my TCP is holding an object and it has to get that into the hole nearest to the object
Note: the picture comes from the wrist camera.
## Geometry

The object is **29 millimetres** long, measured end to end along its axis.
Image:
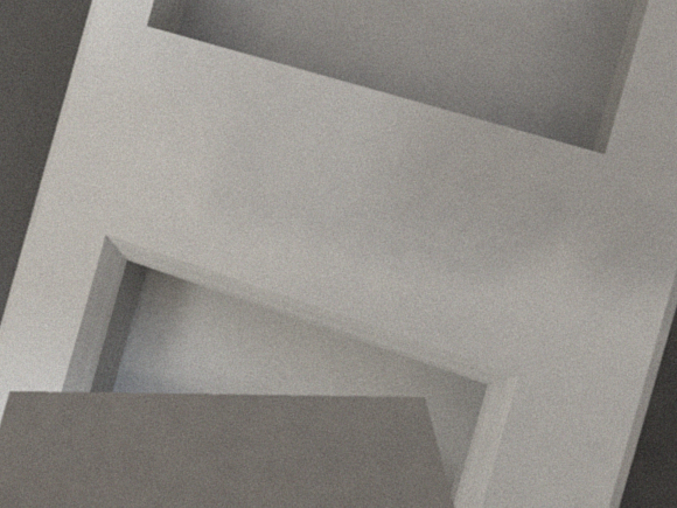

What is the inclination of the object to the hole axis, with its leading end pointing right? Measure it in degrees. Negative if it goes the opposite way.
-12

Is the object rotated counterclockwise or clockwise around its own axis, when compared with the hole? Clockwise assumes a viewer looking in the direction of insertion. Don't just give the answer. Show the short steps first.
Across its leading end, its midline runs from (25, 458) to (407, 464)
Matched to the hole, that would run from (27, 425) to (399, 497)
So it's rolled about 13° counterclockwise
Answer: Counterclockwise

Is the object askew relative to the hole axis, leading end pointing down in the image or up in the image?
Up

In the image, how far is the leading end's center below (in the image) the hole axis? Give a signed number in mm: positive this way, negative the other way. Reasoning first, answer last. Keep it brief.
Leading end at (216, 461), hole at (265, 428)
Gap along the axis ≈ 21.8 mm
Pushed straight in, it lands at (277, 384)
Its miss has a component of 45.2 px up in the image
Scale that way ≈ 11.86 px/mm
Offset = 45.2 / 11.86 = 3.8 mm
Answer: -3.8
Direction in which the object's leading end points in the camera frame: [0.02, -0.36, 0.93]
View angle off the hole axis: 19 degrees
